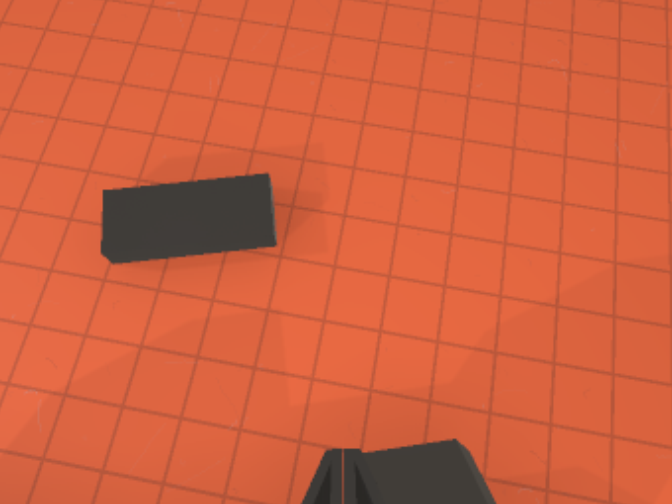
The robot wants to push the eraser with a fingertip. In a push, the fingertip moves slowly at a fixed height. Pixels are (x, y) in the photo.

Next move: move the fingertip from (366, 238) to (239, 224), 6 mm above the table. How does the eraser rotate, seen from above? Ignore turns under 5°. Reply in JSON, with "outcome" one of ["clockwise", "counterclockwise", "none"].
{"outcome": "none"}

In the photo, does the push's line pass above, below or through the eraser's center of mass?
Through it

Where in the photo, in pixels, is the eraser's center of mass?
(191, 218)

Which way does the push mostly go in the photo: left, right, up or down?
left
